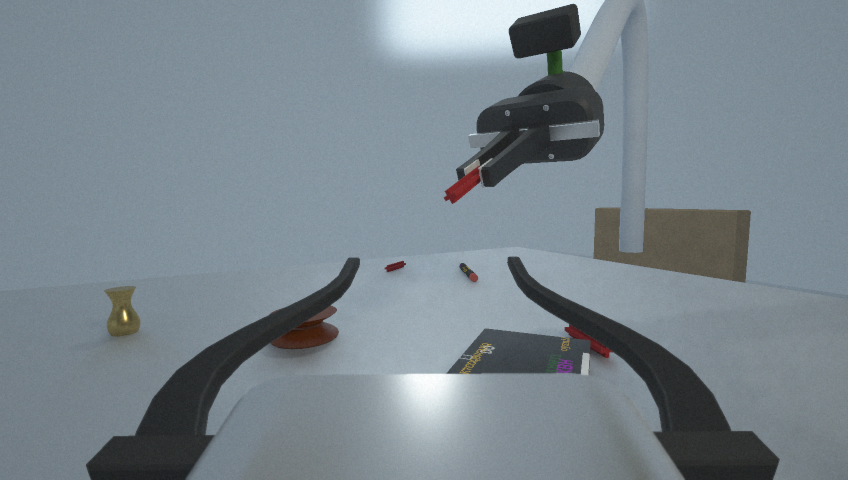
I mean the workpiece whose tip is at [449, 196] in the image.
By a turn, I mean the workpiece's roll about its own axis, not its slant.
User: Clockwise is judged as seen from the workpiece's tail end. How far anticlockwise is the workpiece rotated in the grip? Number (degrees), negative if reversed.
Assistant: -21
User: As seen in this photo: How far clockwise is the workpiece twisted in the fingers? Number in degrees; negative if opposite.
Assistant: -21
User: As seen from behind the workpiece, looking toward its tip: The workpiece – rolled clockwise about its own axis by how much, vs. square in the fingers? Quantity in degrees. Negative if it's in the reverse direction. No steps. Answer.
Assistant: 21
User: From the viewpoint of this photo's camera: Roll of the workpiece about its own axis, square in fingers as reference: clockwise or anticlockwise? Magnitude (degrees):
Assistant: 21° anticlockwise
